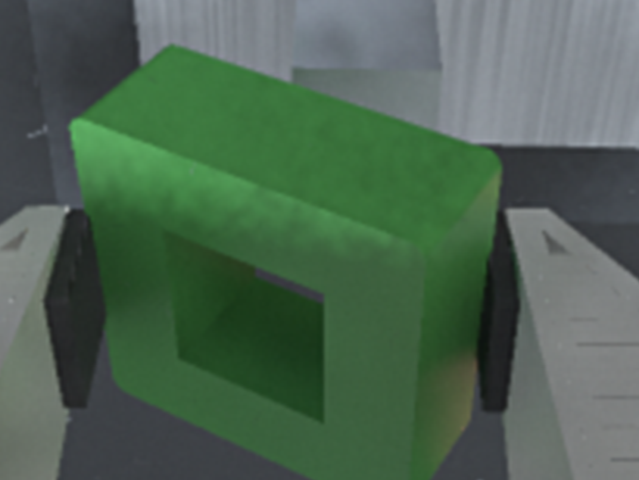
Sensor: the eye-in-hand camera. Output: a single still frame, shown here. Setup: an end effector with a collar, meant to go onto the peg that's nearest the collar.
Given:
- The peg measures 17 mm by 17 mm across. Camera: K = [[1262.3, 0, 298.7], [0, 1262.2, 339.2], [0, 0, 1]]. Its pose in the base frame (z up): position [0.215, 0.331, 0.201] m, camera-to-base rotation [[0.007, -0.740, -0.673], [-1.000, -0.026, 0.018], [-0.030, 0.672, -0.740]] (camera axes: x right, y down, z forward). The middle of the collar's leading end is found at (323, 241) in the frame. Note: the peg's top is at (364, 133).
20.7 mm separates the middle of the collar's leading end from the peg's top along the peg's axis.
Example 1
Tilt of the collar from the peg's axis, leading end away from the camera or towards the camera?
towards
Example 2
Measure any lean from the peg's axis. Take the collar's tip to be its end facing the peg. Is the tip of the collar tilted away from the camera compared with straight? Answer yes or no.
no
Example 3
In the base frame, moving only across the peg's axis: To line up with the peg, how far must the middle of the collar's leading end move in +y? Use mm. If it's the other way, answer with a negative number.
-4.4
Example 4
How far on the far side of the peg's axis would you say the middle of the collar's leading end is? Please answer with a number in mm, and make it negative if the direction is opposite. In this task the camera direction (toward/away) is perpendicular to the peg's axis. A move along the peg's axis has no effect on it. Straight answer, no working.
0.1
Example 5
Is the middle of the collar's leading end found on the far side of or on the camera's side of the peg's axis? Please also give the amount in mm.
0.1 mm to the far side
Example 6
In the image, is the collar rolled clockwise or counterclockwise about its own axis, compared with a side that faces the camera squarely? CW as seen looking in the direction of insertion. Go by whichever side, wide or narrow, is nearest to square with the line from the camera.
counterclockwise
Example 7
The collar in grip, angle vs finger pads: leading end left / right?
right
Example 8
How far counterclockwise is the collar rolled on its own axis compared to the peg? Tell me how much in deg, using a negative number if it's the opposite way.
0.4
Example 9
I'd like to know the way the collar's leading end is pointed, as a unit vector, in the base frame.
[0.05, -0.49, -0.87]
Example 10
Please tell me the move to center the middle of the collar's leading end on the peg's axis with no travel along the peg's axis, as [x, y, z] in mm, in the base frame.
[0.2, -4.4, 0.0]
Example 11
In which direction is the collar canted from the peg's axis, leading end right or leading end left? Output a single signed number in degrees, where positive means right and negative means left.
29.6
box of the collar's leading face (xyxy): [162, 38, 504, 427]
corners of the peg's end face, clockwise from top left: (292, 67), (442, 70), (431, 194), (291, 190)
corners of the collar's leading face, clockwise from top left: (162, 38), (504, 151), (470, 427), (190, 308)
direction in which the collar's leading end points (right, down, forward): [0.52, -0.61, 0.60]
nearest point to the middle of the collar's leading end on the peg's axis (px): (365, 241)
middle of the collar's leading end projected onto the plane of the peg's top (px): (326, 133)
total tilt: 29.7°
